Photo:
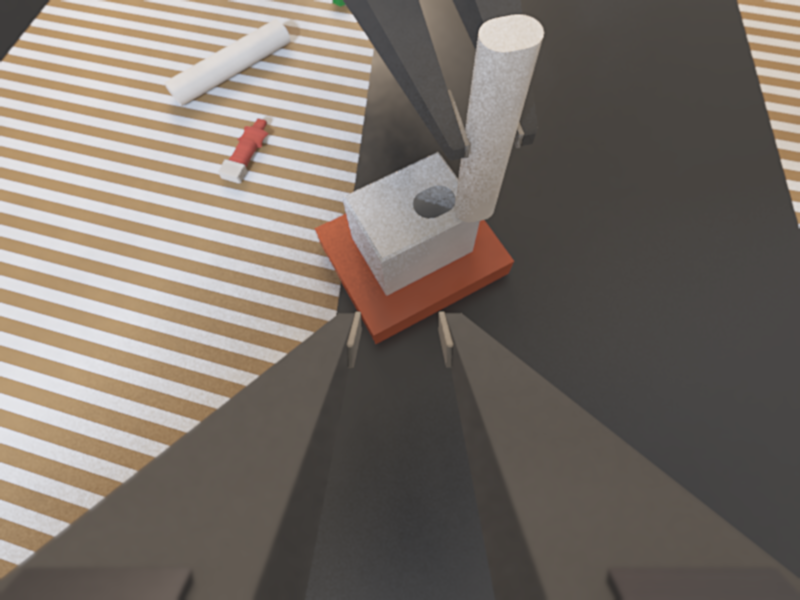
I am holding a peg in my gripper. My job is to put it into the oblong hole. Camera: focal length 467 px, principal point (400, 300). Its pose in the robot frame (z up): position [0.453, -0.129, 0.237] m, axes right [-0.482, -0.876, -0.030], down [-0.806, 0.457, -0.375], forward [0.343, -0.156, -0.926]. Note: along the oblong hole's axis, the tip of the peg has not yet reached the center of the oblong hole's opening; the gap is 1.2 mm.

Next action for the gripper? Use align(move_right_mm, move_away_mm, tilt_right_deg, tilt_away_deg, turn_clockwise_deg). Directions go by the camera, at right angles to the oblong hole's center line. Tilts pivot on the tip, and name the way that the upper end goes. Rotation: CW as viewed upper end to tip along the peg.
align(-18.5, 1.9, 0, 0, -16)
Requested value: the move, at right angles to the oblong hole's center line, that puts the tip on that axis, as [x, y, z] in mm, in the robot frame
[12.9, 13.4, 0.0]
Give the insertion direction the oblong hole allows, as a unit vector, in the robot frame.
[0.00, 0.00, -1.00]
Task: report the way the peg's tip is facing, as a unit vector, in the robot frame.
[0.00, 0.00, -1.00]
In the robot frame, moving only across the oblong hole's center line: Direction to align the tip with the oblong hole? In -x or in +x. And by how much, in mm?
+x, 12.9 mm
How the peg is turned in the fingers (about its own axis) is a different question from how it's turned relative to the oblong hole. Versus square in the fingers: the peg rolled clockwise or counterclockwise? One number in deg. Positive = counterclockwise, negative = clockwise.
0
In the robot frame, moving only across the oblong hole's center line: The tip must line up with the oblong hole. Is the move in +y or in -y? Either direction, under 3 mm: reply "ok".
+y
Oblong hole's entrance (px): (434, 201)
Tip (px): (474, 208)
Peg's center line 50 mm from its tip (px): (490, 130)
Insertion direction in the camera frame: [0.03, 0.38, 0.93]
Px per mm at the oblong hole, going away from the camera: 1.8
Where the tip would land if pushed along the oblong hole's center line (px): (473, 210)
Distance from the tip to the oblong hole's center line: 18.6 mm
